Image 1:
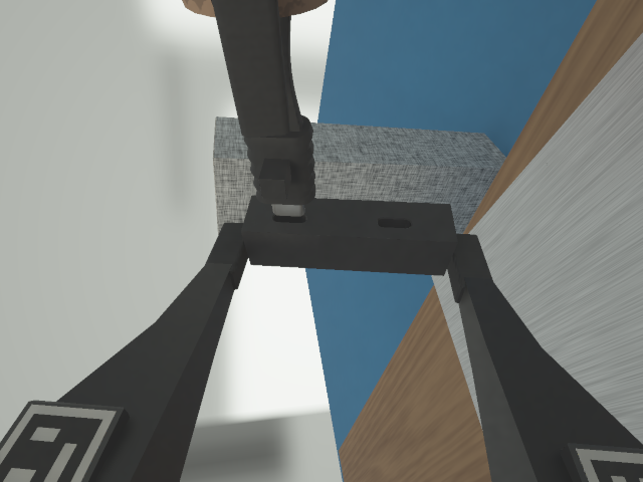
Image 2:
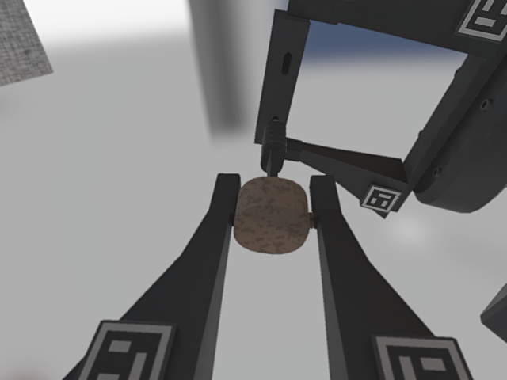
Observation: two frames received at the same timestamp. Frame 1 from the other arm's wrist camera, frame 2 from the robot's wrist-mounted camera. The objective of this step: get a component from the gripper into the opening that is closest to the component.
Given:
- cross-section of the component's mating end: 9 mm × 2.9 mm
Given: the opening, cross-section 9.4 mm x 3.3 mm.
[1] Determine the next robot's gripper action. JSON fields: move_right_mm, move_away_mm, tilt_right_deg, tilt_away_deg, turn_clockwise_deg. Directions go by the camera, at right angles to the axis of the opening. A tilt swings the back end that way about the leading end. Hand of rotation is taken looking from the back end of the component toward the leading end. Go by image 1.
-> {"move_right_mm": 0.0, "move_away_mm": 0.0, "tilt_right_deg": 0, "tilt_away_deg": 0, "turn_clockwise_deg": 0}
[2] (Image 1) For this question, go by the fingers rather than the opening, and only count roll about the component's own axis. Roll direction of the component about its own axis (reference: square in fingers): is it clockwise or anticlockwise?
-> clockwise
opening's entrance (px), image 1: (289, 217)
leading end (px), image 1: (289, 212)
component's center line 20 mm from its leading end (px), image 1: (281, 154)
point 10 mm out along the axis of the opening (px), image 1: (286, 191)
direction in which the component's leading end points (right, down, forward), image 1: [0.02, 0.64, 0.77]
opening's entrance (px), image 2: (274, 124)
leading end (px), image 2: (274, 126)
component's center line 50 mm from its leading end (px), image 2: (271, 196)
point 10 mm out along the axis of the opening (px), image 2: (273, 135)
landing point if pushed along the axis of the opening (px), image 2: (274, 124)
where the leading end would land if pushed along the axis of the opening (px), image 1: (289, 217)
